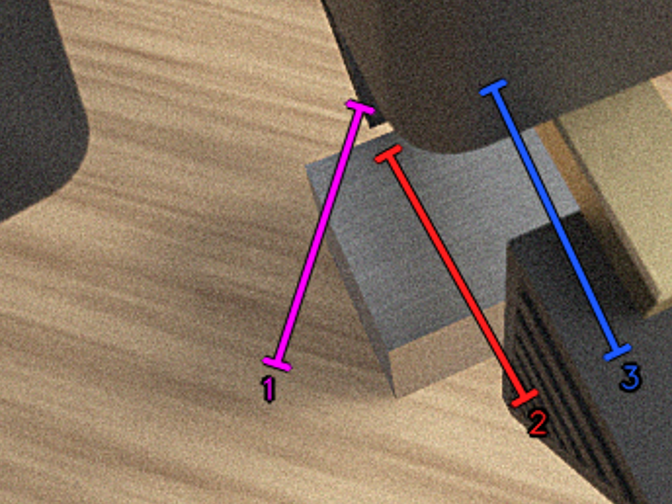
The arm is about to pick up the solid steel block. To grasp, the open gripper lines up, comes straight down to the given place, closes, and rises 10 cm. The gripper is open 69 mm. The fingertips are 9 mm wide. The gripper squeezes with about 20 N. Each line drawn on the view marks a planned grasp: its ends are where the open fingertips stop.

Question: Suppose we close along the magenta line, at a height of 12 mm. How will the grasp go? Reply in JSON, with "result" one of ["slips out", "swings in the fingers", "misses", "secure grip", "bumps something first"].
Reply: {"result": "slips out"}
